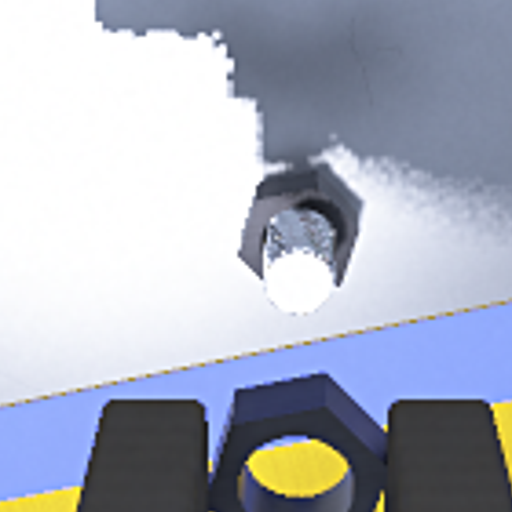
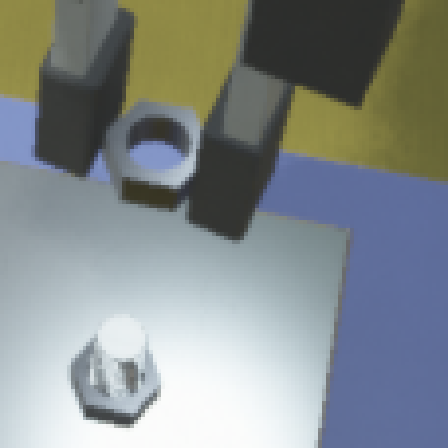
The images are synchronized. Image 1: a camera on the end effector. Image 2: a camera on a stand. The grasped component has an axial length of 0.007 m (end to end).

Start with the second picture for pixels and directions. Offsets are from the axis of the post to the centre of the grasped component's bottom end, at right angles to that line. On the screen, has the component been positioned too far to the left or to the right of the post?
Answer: It has been positioned too far to the right.
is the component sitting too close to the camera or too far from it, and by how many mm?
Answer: too far from the camera, 3.8 mm
